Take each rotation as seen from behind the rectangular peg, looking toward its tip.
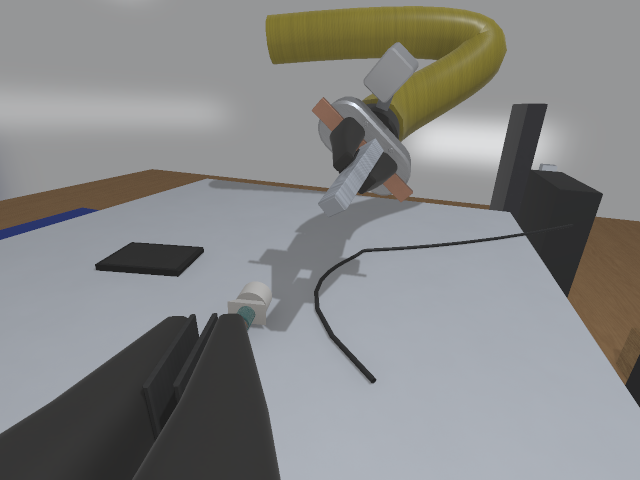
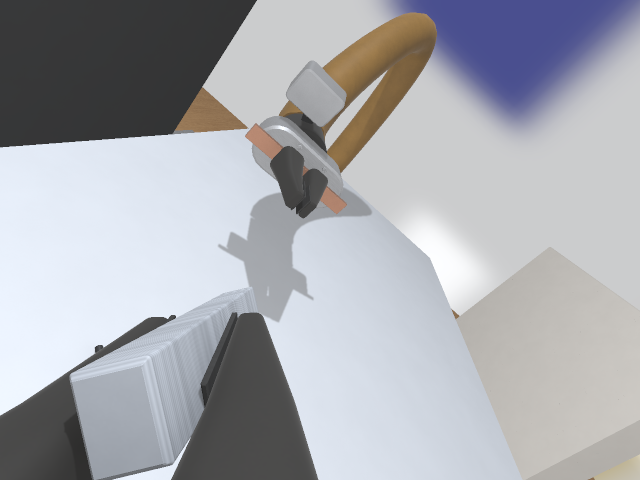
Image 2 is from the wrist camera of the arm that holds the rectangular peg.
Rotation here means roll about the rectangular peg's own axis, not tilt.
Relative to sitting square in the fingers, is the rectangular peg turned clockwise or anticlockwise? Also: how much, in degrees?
Anticlockwise, 10.7°
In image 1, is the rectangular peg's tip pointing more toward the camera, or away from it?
Toward
